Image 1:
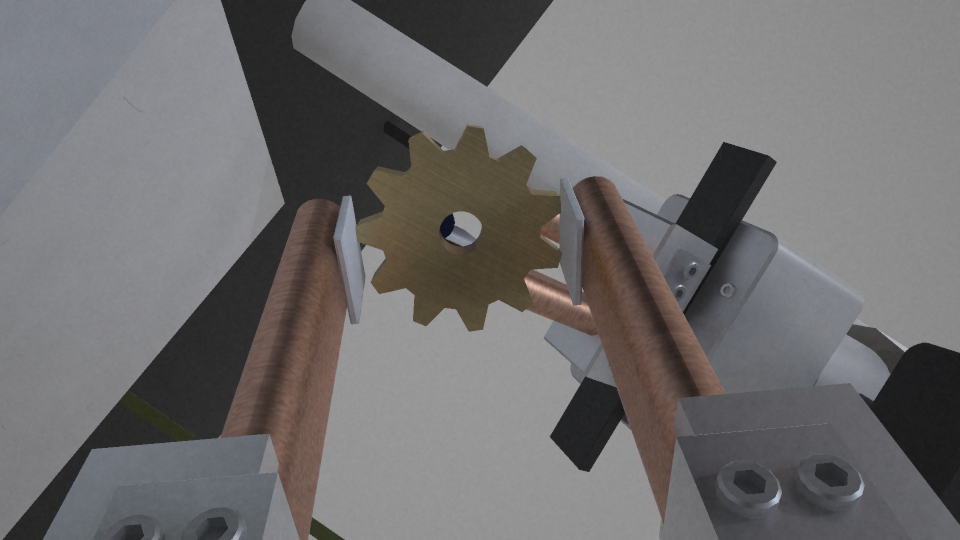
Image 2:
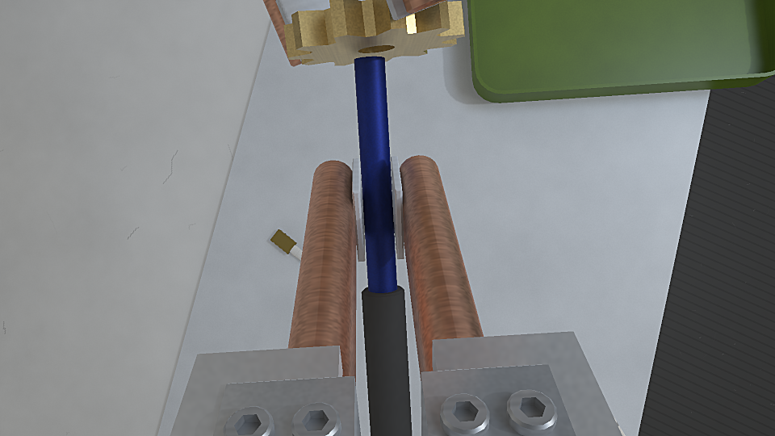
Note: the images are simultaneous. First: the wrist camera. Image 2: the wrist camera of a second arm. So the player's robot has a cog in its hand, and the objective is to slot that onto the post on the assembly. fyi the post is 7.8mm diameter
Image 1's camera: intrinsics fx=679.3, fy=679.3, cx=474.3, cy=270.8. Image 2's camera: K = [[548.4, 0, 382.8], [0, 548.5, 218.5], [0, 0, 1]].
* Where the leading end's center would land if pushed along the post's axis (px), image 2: [376, 55]
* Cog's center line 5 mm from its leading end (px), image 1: [460, 230]
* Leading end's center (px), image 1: [460, 226]
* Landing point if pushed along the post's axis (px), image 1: [460, 225]
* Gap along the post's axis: 1 mm
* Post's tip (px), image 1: [436, 222]
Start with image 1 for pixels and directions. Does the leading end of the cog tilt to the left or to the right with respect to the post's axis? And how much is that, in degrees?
Right, 2°
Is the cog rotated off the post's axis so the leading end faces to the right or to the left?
Right
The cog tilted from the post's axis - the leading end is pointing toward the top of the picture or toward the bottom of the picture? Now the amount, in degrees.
Up, 3°
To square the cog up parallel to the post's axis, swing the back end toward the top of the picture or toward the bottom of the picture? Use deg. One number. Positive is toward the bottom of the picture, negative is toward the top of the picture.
-3
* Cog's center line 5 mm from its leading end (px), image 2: [374, 28]
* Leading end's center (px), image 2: [376, 49]
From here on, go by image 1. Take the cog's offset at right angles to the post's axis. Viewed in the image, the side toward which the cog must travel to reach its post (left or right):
Left
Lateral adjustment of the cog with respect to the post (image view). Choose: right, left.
Left
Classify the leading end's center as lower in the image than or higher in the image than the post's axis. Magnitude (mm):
Lower, 1 mm
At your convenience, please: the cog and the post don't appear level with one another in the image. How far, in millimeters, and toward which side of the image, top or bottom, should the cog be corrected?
Toward the top, 1 mm
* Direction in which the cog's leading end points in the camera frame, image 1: [-0.04, -0.26, 0.96]
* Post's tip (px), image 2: [369, 58]
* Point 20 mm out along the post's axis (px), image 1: [438, 237]
